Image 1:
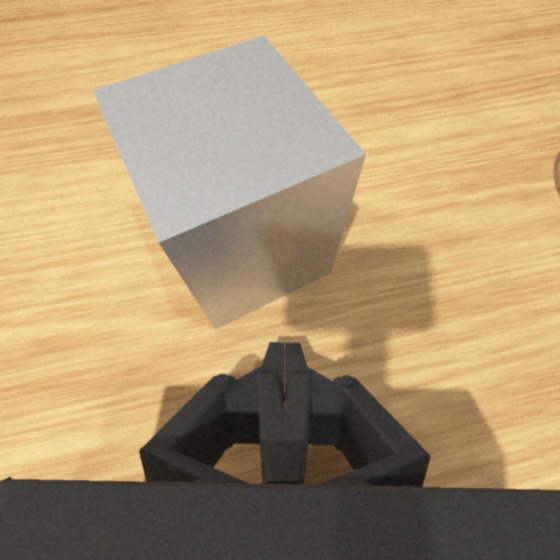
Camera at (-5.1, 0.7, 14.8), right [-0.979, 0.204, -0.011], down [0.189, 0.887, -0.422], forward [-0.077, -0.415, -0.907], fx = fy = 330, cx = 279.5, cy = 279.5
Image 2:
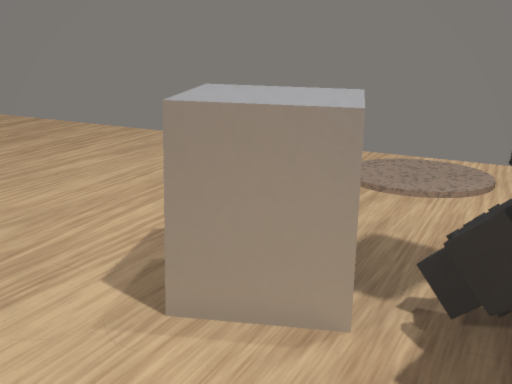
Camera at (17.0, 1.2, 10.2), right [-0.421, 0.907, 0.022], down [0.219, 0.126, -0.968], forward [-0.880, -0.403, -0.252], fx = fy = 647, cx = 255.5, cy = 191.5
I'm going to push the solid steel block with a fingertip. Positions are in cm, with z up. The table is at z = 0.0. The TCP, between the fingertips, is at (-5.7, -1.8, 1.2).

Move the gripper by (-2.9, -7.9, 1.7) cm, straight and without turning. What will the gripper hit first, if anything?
The solid steel block
